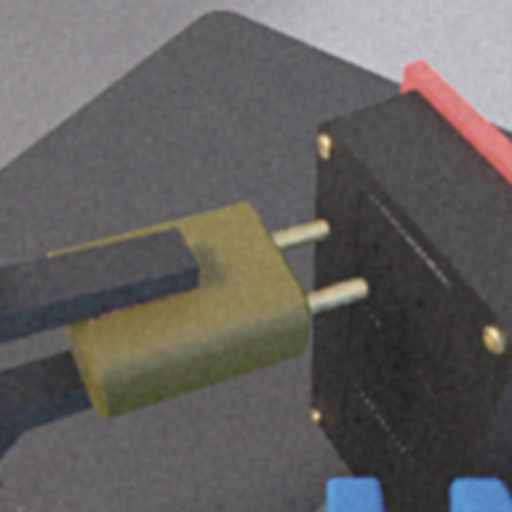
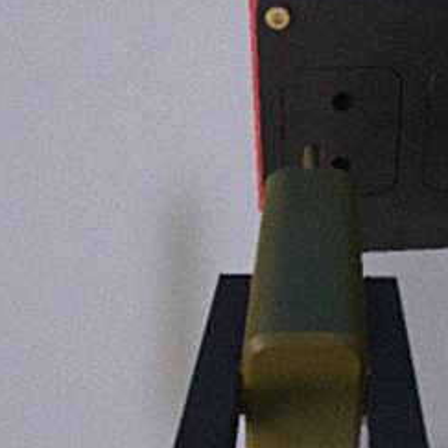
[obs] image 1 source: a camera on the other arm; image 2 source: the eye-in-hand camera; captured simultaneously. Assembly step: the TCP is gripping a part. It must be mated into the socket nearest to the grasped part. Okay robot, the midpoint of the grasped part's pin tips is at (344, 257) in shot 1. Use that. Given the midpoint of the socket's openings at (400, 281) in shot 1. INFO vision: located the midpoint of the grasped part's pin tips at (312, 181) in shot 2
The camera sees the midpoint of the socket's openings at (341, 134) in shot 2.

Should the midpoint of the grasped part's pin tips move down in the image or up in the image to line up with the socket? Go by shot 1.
Down
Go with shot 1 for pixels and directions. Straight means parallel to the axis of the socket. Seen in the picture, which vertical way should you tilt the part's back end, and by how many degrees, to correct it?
Down, 6.2°
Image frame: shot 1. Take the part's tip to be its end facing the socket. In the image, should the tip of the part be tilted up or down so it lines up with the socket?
up
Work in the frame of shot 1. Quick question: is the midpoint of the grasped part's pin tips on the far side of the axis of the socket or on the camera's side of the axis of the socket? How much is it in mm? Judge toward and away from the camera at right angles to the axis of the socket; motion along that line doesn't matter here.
3 mm to the camera's side
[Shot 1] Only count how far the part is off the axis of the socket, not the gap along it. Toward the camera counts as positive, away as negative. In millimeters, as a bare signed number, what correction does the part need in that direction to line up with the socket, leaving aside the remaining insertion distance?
-3
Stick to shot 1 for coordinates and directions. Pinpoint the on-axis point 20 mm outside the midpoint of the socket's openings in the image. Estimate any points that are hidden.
(327, 315)
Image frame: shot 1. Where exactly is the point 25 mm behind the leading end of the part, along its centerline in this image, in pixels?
(242, 287)
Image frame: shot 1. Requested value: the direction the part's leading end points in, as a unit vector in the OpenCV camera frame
[0.89, -0.30, 0.35]
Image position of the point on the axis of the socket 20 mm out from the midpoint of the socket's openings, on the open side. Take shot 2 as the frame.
(349, 175)
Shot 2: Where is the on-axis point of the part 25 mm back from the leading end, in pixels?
(309, 253)
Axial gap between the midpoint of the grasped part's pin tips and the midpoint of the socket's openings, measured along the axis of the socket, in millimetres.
12 mm
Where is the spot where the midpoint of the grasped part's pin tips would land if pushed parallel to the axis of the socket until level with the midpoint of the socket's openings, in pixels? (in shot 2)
(310, 157)
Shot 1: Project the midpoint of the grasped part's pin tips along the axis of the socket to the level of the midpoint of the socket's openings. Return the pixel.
(387, 238)
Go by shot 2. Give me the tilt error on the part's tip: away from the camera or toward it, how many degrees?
Toward the camera, 4.2°
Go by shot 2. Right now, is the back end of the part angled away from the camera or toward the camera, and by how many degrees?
Away from the camera, 4.2 degrees
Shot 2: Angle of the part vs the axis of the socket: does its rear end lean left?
Yes
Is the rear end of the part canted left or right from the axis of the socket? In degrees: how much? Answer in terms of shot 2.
4.6° left
